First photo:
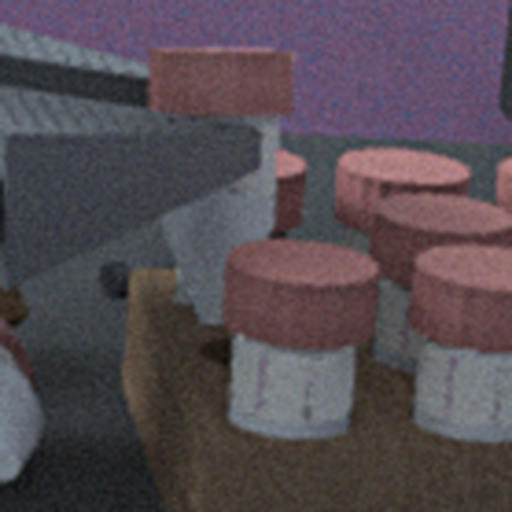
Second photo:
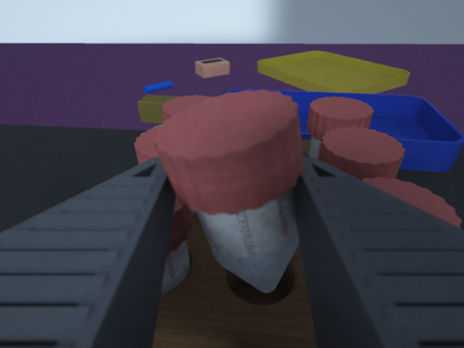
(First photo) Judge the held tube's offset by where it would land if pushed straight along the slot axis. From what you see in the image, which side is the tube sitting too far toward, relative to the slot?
The left

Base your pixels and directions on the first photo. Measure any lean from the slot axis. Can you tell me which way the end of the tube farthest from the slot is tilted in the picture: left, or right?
Left

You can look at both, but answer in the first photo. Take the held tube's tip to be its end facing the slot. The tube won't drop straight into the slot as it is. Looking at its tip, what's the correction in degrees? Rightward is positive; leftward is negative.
-3°

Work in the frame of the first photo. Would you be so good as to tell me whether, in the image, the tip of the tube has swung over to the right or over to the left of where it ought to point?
It has swung 3° over to the right.

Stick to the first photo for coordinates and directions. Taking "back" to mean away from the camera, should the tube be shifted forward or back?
back

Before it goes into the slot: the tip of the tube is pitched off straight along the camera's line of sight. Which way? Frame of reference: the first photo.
Toward the lens

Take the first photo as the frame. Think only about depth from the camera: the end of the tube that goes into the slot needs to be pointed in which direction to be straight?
Away from the camera

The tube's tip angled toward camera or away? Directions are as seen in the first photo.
toward
